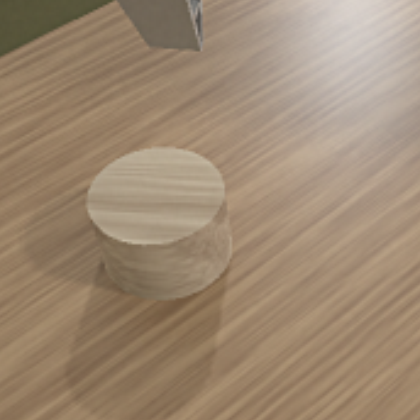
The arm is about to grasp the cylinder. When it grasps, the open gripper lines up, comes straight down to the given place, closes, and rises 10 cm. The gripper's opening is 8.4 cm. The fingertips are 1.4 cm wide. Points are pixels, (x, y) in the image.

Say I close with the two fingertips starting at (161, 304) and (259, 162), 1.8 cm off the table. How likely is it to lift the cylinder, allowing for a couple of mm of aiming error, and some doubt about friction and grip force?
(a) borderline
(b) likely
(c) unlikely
a
